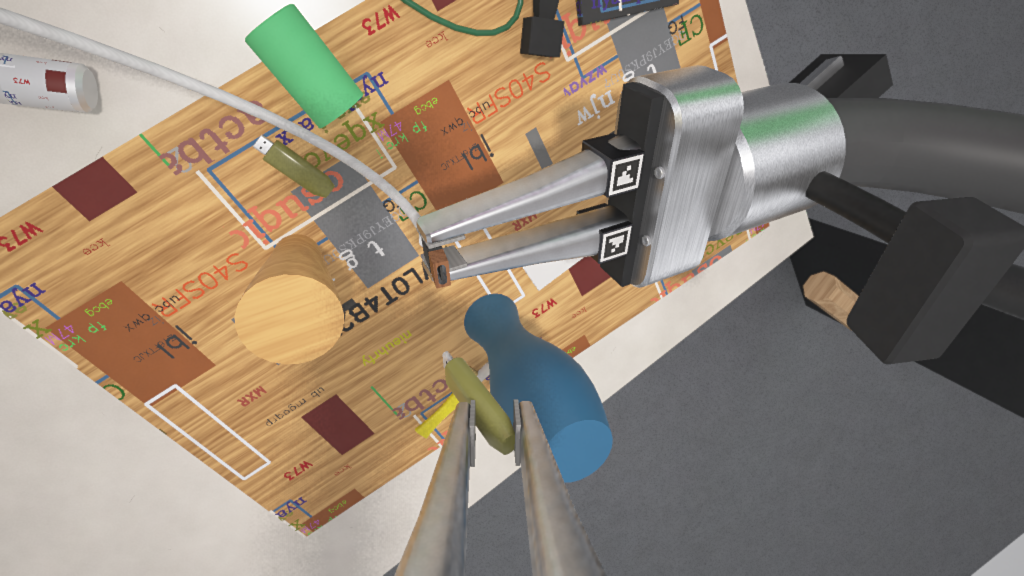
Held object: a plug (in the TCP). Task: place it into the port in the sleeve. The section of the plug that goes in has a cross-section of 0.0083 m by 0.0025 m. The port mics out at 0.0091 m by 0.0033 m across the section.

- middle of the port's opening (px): [442, 274]
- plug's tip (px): [445, 359]
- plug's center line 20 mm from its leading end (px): [472, 394]
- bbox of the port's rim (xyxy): [437, 264, 447, 284]
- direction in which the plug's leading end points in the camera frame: [-0.54, -0.51, 0.67]
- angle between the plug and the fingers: 34°
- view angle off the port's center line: 38°
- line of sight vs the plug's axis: 49°
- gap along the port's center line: 18.7 mm
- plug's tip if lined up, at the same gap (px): [454, 306]
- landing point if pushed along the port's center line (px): [434, 325]
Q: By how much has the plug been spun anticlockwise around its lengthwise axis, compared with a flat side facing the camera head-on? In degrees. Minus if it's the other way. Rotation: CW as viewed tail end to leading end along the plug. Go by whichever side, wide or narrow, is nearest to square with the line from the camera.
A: -22
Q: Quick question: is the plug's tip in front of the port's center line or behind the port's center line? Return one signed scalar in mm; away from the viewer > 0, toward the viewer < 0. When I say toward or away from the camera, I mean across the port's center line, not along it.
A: 23.0
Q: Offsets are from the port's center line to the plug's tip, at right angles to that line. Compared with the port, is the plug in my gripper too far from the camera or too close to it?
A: It's too far from the camera.
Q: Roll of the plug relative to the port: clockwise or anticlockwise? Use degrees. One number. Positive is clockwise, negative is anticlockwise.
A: 3
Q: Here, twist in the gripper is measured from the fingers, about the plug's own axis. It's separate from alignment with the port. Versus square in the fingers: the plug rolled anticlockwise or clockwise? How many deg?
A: 0°
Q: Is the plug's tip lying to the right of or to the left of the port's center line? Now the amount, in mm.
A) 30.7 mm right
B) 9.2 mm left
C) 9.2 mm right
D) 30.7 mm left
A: B
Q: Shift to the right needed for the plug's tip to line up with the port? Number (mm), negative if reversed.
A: 9.2
